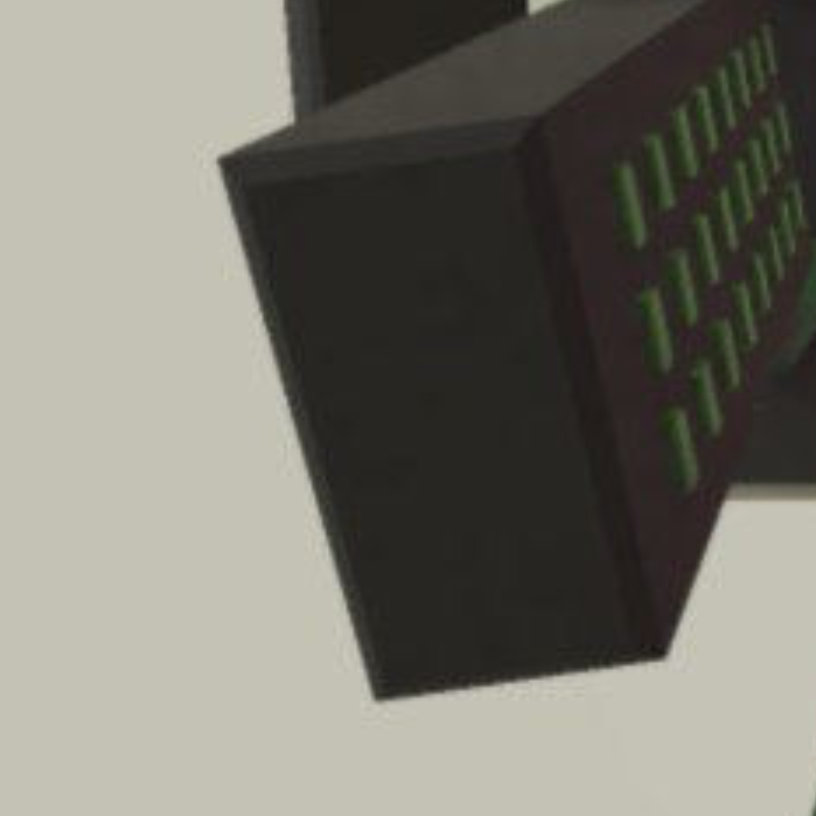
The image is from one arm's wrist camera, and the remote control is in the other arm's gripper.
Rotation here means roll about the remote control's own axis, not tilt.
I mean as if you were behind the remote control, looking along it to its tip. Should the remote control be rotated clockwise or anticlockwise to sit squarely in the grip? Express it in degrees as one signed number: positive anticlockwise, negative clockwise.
9
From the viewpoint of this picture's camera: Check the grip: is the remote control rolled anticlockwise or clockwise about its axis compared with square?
anticlockwise
